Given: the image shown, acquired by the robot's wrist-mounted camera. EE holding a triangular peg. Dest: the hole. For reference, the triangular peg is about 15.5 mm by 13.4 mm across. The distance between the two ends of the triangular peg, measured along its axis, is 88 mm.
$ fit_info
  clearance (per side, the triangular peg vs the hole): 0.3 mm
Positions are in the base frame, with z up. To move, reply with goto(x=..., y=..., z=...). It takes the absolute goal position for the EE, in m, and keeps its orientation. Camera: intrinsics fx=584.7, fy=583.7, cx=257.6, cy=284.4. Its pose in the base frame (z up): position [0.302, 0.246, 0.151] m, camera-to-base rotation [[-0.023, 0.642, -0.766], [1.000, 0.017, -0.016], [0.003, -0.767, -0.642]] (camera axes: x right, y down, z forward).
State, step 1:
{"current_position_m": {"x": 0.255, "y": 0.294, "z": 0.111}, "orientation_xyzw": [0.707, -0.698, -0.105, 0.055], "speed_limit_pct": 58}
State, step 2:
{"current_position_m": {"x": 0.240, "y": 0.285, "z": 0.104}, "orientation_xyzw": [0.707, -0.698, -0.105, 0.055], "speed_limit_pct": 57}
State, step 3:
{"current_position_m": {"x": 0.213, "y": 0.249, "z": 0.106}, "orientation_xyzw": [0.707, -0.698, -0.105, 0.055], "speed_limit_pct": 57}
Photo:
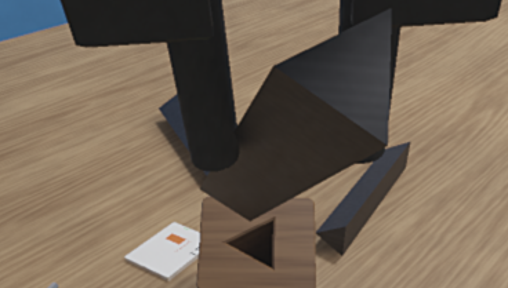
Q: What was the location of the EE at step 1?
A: {"x": 0.255, "y": 0.294, "z": 0.111}

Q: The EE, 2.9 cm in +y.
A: goto(x=0.213, y=0.278, z=0.106)

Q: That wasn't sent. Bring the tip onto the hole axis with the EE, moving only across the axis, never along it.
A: goto(x=0.214, y=0.255, z=0.106)
